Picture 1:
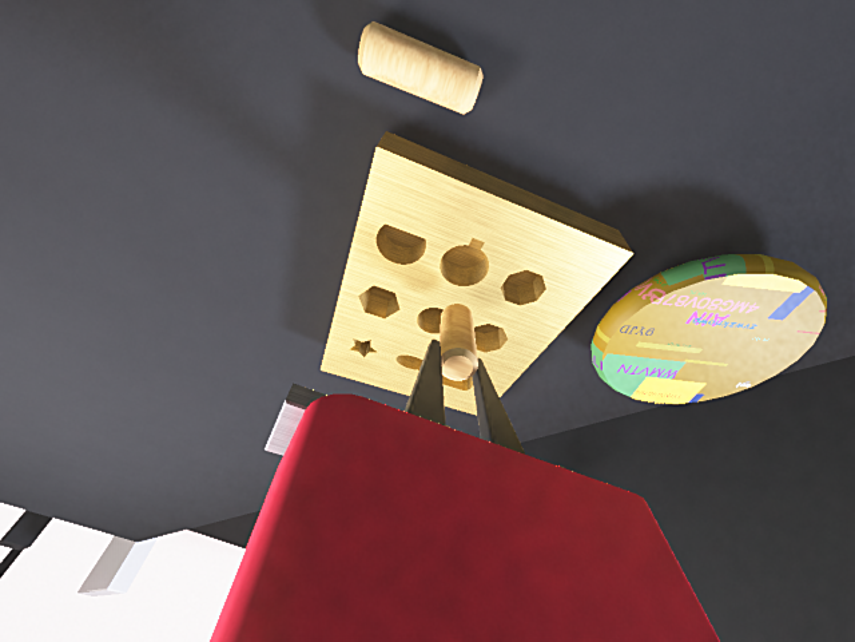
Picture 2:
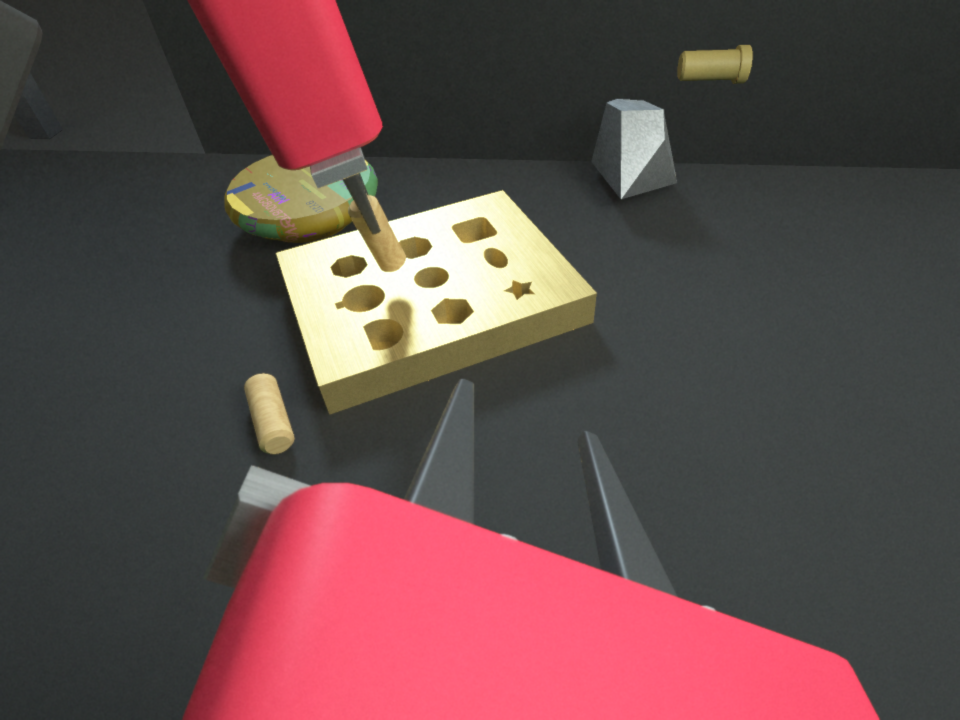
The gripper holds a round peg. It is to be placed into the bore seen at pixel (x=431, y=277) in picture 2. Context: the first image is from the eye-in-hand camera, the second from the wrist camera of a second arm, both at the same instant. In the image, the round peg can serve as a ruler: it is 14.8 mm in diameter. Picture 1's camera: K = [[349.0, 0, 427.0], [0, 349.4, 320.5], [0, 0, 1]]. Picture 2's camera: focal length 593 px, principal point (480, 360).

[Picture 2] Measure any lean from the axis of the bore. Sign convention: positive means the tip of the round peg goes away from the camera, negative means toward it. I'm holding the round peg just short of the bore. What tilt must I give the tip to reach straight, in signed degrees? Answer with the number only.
-7
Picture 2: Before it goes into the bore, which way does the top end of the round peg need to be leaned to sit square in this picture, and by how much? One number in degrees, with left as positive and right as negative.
-13°
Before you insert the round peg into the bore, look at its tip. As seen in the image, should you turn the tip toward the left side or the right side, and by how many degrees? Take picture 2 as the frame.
The left side, 13 degrees
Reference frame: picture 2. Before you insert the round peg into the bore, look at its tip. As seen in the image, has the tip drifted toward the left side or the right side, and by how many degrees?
The right side, 13 degrees
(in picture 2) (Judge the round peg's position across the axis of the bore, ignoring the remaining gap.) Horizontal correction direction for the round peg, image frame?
right
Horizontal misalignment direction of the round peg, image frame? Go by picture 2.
left
